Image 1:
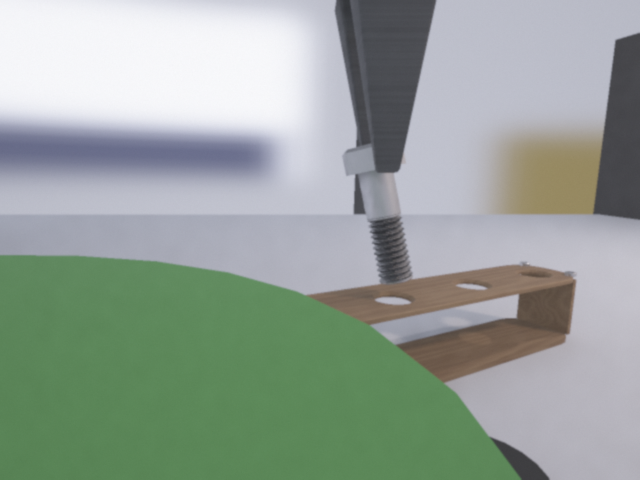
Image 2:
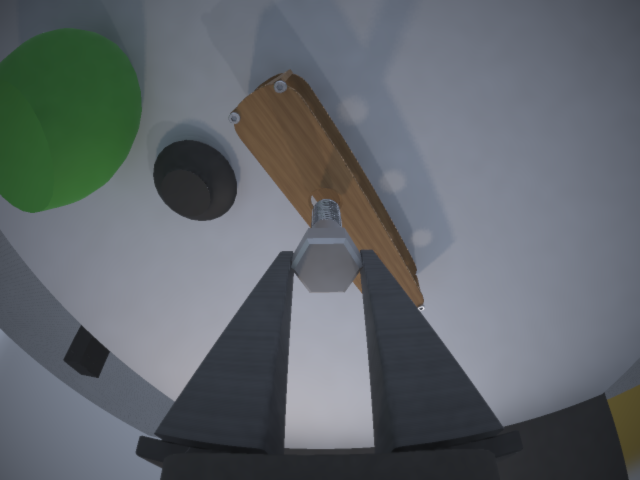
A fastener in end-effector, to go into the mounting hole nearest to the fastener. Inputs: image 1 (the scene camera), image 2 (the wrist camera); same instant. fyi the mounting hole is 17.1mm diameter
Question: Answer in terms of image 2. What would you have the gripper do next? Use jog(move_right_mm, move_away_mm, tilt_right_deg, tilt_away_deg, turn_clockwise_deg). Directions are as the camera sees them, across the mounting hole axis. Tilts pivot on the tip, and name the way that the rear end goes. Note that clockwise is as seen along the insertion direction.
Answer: jog(-0.9, -1.3, -1, 14, 0)
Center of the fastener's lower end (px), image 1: (396, 279)
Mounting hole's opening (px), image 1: (392, 297)
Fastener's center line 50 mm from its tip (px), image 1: (375, 171)
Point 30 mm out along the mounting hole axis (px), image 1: (396, 232)
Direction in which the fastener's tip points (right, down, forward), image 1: [0.21, 0.97, 0.12]
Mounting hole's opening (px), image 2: (325, 201)
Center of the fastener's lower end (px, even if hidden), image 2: (326, 211)
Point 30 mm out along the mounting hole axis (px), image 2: (323, 233)
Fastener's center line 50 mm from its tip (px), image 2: (326, 254)
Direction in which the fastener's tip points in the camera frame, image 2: [0.01, -0.47, 0.88]
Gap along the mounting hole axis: 8.1 mm
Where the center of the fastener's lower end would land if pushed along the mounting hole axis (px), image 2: (326, 203)
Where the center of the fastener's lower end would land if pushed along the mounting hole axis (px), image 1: (395, 297)
